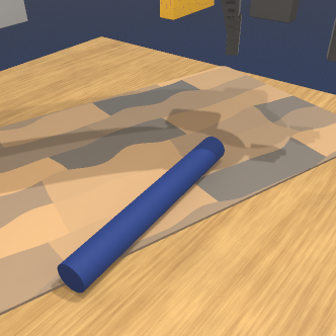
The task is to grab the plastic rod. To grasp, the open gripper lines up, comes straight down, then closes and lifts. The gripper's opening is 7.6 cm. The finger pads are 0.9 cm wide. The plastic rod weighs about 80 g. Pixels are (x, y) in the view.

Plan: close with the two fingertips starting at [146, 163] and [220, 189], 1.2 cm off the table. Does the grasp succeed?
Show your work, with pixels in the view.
Way in: clear.
The fingers overlap it by 1.2 cm from their tips.
Width at the pads: 2.3 cm
Once gripped, the pads press on it about 5° from head-on.
Weight: about 80 g
Center of mass: [155, 200], 4.1 cm horizontally from the middle of where it's gripped
The pads can hold that.
Answer: Yes
